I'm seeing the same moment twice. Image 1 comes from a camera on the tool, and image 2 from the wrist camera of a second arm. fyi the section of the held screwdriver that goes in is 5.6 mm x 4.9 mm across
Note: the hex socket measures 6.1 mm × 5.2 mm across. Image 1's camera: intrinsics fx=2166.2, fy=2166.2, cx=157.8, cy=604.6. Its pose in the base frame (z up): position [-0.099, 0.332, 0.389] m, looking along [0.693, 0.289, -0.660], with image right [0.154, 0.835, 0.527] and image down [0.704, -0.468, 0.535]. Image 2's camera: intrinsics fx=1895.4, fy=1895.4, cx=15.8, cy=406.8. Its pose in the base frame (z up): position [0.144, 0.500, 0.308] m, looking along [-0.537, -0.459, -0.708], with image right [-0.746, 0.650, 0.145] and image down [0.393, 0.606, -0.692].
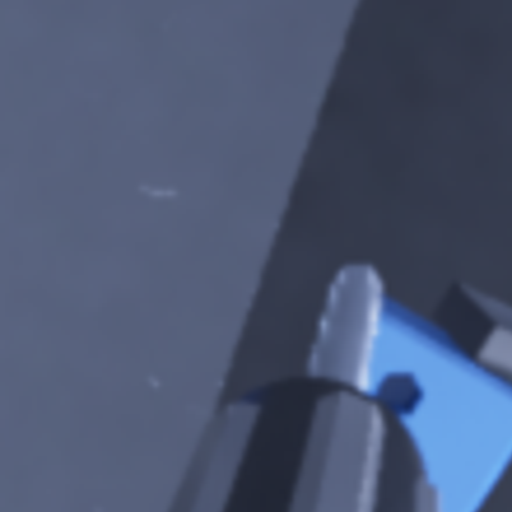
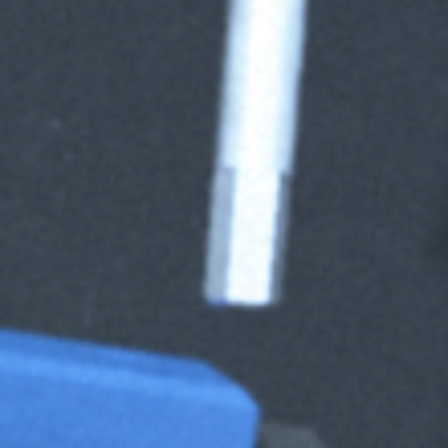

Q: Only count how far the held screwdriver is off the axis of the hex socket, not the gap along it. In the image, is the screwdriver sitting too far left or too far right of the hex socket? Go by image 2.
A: Right
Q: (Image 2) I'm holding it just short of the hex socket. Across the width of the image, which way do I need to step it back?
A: To the left.
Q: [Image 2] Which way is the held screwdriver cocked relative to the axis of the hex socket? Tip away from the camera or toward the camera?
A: Toward
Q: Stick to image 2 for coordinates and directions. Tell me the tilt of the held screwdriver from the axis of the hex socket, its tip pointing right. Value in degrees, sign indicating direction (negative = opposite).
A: 5
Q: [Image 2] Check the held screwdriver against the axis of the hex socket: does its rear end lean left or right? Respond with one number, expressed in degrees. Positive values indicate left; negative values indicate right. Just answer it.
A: 5
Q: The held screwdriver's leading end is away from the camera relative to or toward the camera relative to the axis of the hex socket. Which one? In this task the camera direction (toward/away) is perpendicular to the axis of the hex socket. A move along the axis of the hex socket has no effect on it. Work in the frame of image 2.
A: Away
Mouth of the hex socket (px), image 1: (398, 394)
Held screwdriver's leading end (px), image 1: (357, 285)
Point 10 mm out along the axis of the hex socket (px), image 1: (404, 412)
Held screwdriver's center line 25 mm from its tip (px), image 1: (346, 332)
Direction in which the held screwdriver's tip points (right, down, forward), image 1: [0.13, -0.33, 0.93]
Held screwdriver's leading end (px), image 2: (241, 305)
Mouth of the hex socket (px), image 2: (123, 355)
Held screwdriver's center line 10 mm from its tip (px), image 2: (253, 172)
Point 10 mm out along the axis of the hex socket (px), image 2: (147, 212)
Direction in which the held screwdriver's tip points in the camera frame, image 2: [-0.08, 1.00, 0.04]
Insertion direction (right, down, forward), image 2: [-0.16, 0.98, 0.10]
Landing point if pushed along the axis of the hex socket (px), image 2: (231, 363)
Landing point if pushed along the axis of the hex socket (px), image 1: (355, 279)
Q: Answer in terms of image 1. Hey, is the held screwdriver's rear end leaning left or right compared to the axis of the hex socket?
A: Left
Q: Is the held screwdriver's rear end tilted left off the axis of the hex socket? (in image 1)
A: Yes
